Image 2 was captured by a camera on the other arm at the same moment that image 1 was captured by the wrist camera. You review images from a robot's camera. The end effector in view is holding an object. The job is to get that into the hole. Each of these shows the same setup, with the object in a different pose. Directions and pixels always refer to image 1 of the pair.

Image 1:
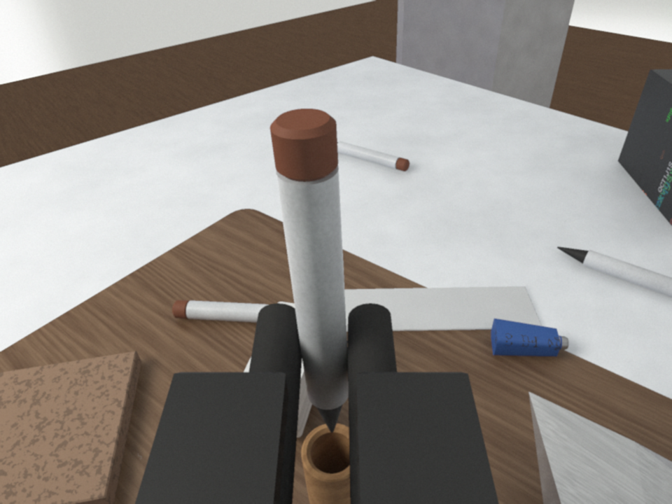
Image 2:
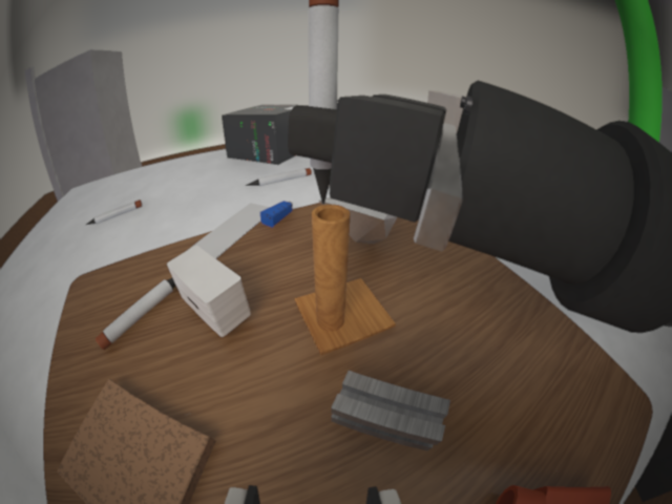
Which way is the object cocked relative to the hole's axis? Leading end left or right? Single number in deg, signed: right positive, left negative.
0
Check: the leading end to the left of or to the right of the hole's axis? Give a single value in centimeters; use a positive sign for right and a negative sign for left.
0.0
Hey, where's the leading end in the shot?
(332, 430)
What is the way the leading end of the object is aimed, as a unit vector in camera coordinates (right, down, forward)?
[0.04, 0.79, 0.61]

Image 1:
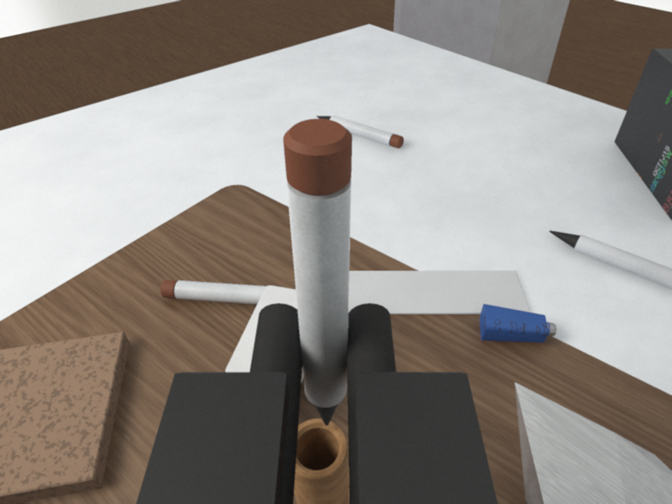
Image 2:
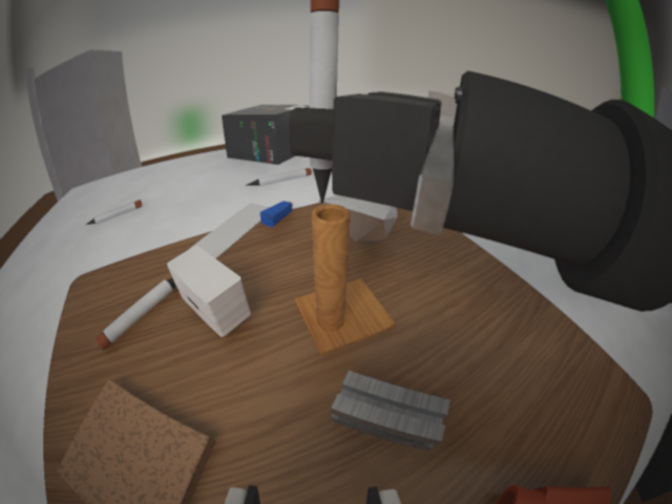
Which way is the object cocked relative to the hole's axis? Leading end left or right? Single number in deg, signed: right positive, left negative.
-1
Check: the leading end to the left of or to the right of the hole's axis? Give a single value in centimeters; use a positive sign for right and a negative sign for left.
0.3
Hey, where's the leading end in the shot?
(326, 423)
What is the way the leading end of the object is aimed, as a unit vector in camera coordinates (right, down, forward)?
[0.00, 0.75, 0.67]

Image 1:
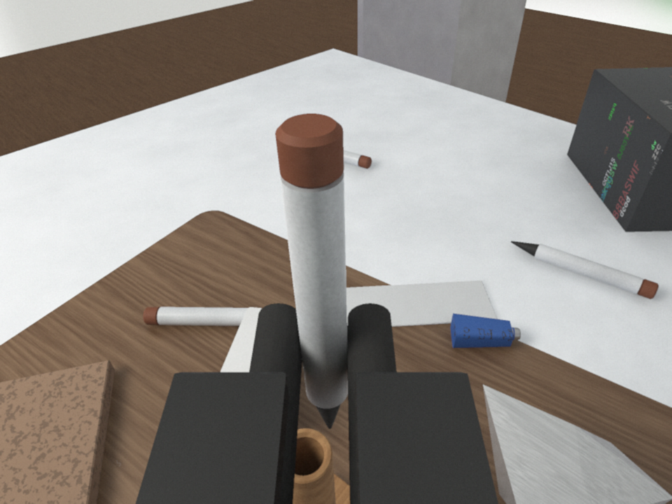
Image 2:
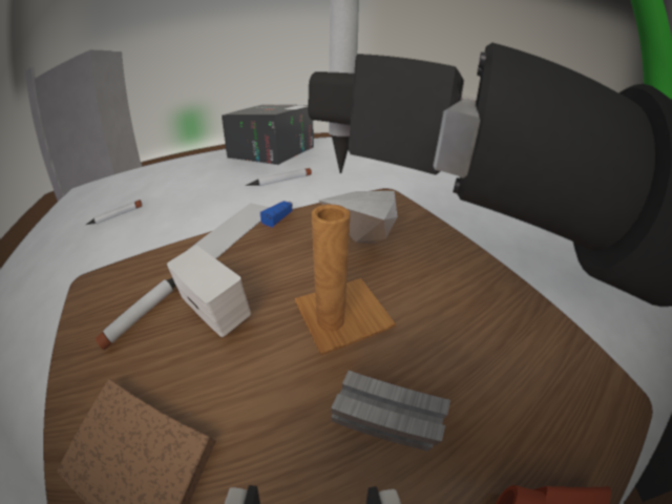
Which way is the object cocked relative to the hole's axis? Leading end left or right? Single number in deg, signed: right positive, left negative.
0
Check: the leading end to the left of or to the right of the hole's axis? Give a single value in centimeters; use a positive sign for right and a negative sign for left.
0.8
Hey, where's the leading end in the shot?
(329, 427)
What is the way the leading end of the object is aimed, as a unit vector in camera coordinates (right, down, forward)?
[0.03, 0.77, 0.64]

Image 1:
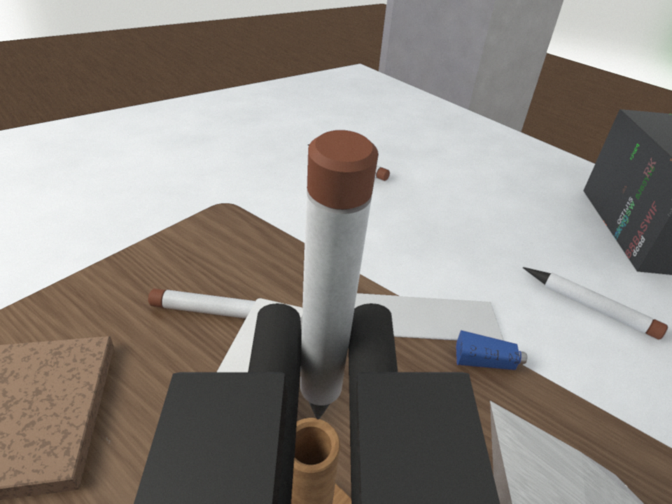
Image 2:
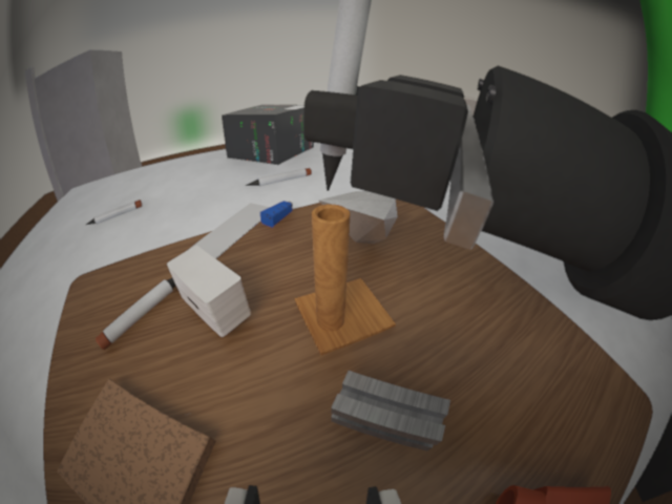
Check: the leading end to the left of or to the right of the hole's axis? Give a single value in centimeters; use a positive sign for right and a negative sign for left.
0.1
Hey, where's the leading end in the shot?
(318, 417)
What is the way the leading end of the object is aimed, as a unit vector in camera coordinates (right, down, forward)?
[-0.07, 0.71, 0.71]
